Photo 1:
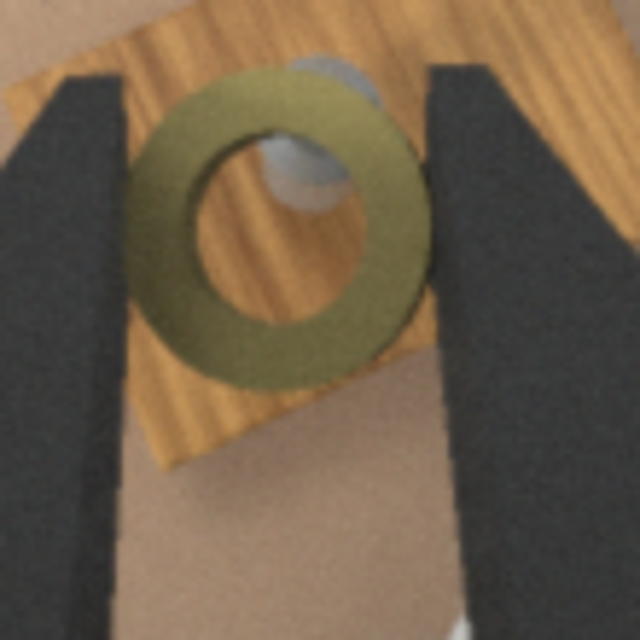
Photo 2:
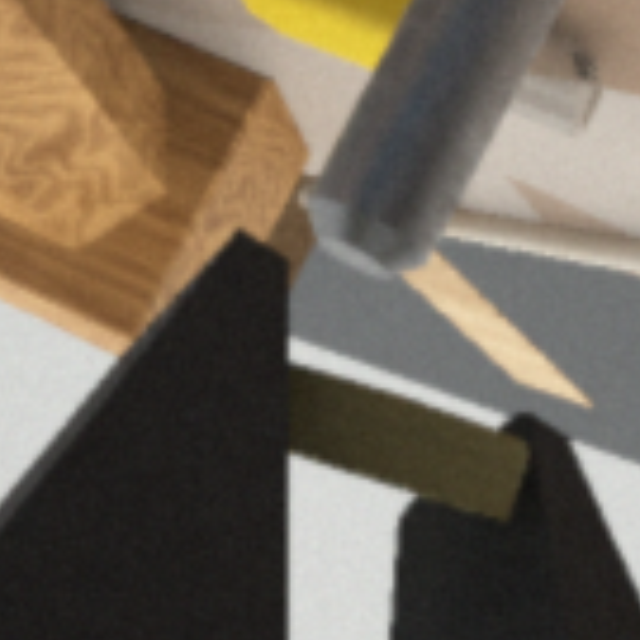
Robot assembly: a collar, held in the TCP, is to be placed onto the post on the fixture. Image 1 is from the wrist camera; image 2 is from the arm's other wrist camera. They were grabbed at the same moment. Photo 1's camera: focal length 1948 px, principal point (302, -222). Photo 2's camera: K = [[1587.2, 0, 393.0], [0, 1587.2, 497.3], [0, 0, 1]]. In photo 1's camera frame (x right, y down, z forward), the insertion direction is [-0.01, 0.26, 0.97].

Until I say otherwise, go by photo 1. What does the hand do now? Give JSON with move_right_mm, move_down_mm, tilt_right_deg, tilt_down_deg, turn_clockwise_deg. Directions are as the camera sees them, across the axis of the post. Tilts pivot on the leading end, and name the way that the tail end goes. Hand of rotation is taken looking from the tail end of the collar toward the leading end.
{"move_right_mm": 2.6, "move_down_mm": -8.5, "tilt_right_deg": 11, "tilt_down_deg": 0, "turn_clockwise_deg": 0}
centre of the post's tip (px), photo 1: (320, 117)
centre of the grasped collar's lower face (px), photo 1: (286, 229)
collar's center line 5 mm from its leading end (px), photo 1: (272, 226)
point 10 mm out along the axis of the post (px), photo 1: (323, 104)
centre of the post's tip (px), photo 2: (353, 257)
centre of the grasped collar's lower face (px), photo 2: (377, 398)
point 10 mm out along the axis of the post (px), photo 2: (287, 382)
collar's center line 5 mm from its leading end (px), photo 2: (354, 471)
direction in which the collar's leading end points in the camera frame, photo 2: [0.30, -0.95, 0.01]
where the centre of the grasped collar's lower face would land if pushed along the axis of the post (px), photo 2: (439, 279)
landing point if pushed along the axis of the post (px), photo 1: (286, 233)
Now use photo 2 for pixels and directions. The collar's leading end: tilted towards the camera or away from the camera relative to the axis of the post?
towards
